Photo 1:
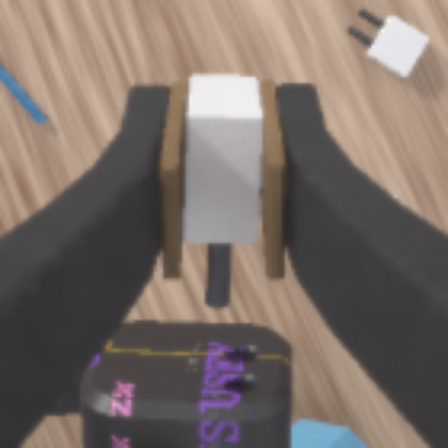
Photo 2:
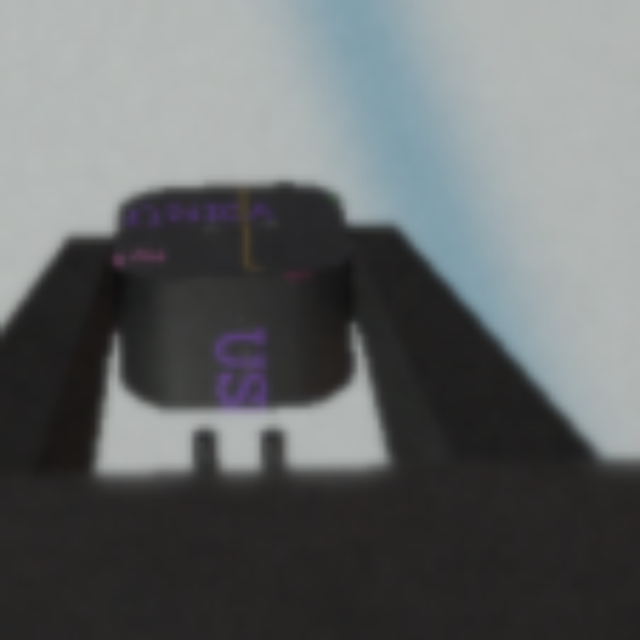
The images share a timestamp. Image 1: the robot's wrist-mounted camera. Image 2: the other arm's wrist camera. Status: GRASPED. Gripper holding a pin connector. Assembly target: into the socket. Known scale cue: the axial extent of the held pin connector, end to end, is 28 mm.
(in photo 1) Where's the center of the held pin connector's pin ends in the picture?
(217, 289)

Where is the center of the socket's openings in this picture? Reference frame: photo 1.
(241, 367)

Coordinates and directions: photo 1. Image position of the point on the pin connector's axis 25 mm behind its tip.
(224, 118)

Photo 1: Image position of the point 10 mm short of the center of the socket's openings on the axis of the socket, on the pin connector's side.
(241, 306)

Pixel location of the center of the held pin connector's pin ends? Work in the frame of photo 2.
(238, 434)

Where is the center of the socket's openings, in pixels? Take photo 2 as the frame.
(219, 332)

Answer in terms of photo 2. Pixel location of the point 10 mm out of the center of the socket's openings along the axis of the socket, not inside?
(223, 409)

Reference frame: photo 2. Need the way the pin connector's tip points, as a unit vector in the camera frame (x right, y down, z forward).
[-0.07, -0.95, -0.31]

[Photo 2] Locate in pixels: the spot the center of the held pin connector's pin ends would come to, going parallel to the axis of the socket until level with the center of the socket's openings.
(234, 344)

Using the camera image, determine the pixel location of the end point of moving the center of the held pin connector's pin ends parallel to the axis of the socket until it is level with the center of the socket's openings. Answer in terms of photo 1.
(217, 361)

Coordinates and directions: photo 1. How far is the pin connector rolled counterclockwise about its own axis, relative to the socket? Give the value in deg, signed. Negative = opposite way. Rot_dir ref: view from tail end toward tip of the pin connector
3

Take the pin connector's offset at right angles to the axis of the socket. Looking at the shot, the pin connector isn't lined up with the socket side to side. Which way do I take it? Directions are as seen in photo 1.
Right

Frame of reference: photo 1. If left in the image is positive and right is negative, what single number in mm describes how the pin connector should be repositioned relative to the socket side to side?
-3 mm

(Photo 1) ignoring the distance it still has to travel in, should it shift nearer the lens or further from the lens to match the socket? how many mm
nearer the lens, 2 mm

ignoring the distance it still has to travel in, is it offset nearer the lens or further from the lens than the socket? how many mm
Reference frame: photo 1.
further from the lens, 2 mm

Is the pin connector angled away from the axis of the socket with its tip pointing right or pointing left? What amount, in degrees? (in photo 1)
left, 2 deg

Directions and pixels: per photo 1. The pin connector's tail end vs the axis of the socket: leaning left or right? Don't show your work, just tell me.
right

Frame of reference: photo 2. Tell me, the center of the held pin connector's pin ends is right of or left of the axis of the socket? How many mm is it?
right, 2 mm

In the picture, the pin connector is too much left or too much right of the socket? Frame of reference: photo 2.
Too much right
